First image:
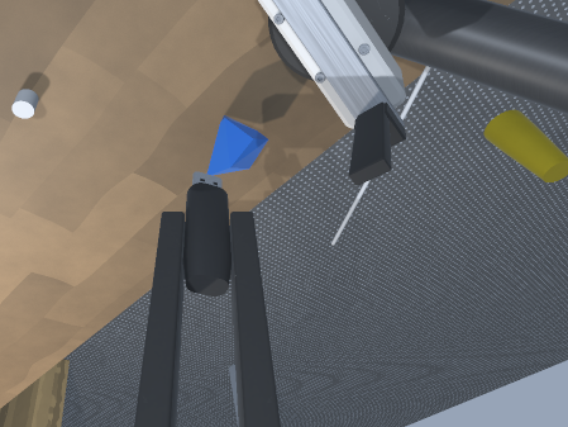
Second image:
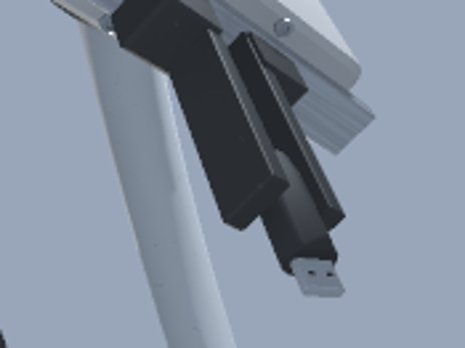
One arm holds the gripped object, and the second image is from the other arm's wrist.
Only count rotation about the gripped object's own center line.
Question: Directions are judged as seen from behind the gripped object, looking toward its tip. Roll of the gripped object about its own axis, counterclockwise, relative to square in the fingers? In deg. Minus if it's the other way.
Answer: -20.1
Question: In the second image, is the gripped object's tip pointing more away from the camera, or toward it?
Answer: toward
